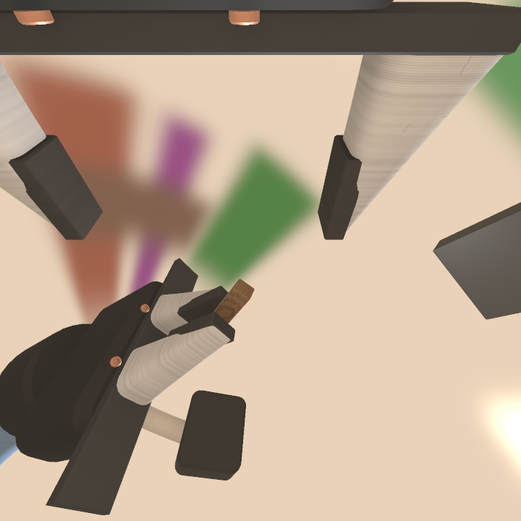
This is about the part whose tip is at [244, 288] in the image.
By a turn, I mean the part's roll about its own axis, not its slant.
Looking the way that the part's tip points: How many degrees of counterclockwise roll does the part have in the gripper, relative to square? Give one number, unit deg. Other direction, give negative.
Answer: +15

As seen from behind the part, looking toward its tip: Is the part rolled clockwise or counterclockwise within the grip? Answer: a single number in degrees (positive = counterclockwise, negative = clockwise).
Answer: +15

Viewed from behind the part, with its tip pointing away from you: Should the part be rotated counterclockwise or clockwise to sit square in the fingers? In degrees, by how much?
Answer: Clockwise, 15 degrees
